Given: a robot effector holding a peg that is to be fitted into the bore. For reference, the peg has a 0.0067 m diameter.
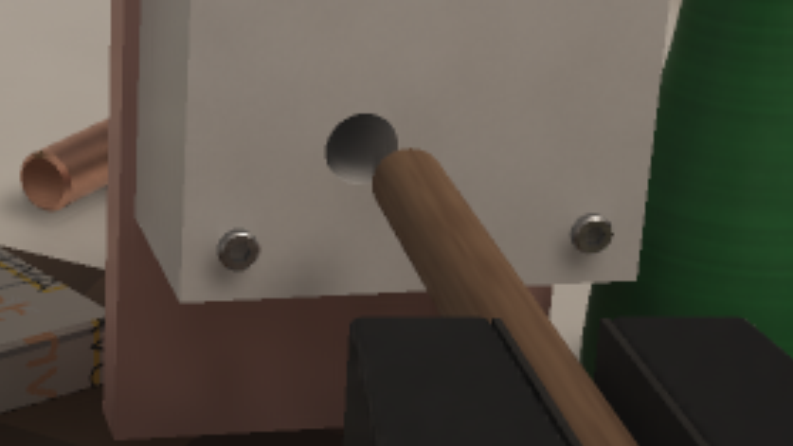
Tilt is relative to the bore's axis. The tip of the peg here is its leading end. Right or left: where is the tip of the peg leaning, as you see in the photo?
right
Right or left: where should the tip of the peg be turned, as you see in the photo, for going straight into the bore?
left
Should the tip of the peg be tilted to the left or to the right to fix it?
The tip should be tilted to the left.
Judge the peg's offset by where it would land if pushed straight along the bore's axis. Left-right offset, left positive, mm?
-2 mm
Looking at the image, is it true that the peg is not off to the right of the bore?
No
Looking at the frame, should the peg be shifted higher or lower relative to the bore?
Higher
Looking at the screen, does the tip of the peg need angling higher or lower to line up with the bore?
Higher
